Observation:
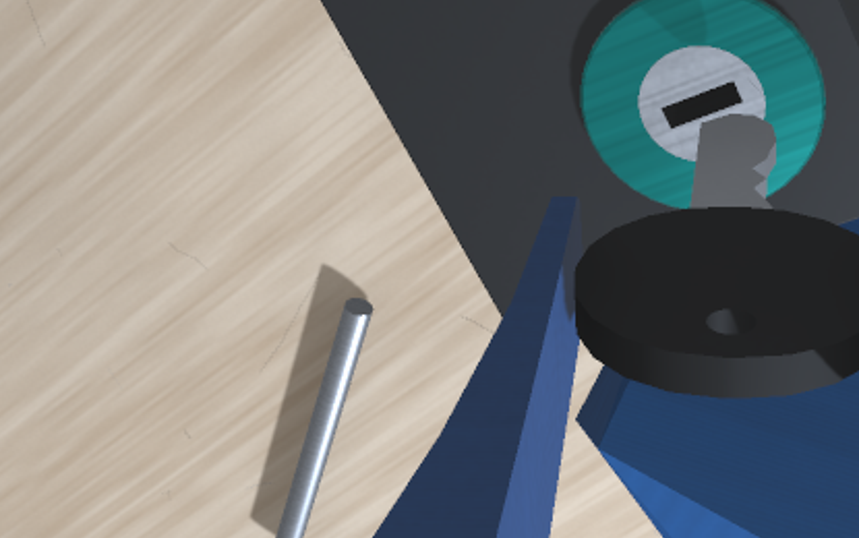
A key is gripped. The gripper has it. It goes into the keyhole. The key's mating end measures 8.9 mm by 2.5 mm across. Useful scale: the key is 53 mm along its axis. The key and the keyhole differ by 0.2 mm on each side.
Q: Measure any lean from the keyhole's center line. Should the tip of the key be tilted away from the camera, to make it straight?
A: No
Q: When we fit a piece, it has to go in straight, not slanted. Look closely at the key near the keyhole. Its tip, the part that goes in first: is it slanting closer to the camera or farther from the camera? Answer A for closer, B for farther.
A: B
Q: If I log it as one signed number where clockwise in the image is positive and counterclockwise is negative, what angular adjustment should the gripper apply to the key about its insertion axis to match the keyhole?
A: -24°
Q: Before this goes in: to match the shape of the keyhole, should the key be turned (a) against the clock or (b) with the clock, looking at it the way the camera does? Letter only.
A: a
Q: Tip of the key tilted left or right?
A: Left
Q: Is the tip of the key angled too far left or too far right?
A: Too far left
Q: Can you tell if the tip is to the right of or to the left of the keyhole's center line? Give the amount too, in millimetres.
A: Right, 4.8 mm
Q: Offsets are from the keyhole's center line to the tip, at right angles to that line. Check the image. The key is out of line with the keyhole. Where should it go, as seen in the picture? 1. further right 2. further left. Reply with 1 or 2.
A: 2
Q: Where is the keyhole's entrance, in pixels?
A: (701,104)
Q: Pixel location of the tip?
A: (741,124)
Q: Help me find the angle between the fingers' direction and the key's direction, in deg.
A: 10°
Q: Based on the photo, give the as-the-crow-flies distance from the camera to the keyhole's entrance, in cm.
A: 15.5 cm
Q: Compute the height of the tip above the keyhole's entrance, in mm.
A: 4.7 mm
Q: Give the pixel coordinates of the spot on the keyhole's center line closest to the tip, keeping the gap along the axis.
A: (698,122)
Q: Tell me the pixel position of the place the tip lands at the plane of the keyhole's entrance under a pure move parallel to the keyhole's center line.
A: (743,107)
